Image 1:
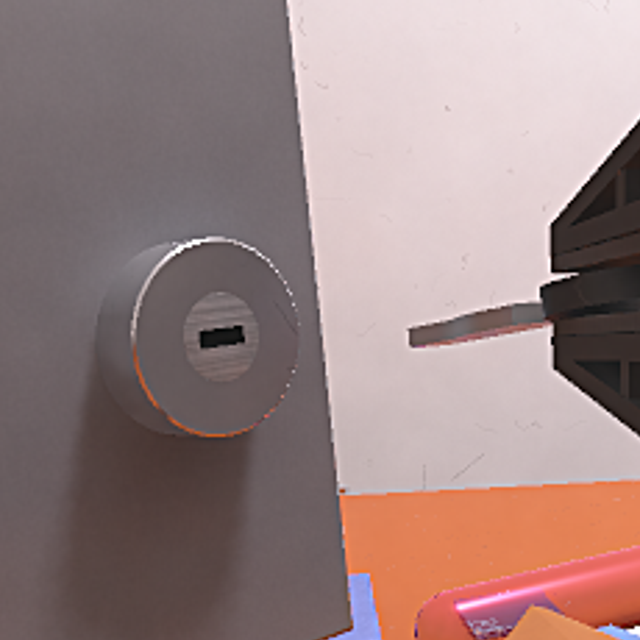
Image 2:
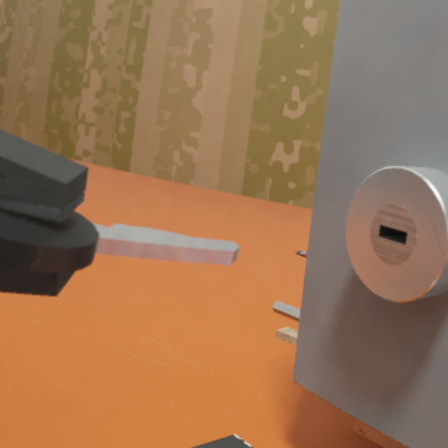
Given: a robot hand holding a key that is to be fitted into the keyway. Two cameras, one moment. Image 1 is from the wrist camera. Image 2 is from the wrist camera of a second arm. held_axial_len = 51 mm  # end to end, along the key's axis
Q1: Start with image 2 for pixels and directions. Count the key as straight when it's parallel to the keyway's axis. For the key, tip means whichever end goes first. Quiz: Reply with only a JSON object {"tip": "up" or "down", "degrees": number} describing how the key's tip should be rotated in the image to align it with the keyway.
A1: {"tip": "up", "degrees": 6}
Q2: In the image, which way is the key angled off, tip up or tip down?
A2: Tip down
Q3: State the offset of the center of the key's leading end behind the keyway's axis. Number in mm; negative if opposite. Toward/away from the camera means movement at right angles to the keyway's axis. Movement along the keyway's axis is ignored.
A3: -0.5
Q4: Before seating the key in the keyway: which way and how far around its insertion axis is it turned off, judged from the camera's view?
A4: clockwise 7°
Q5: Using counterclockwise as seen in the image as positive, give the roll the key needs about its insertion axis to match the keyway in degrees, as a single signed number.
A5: 7
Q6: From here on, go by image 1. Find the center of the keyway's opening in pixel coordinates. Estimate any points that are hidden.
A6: x=221, y=337
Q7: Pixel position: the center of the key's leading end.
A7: x=415, y=338
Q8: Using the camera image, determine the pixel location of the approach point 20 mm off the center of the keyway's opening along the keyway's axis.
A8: x=301, y=334
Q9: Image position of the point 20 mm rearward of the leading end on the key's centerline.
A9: x=523, y=316
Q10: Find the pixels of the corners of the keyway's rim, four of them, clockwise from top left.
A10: x=198, y=331, x=242, y=324, x=244, y=343, x=200, y=349
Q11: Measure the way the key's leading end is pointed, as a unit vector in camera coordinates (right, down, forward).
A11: [-0.73, 0.15, 0.67]
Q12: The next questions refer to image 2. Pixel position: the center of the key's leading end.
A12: x=234, y=250
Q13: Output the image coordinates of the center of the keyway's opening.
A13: x=392, y=234
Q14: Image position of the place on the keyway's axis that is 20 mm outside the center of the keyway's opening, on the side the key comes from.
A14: x=328, y=238
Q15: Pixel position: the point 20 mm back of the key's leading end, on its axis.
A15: x=133, y=240
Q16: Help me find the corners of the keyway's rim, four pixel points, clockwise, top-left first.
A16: x=380, y=224, x=407, y=232, x=405, y=245, x=378, y=236
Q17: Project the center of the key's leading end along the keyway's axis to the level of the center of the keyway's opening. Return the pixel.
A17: x=395, y=239
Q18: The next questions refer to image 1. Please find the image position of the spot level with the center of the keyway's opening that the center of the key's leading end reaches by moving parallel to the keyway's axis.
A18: x=227, y=343
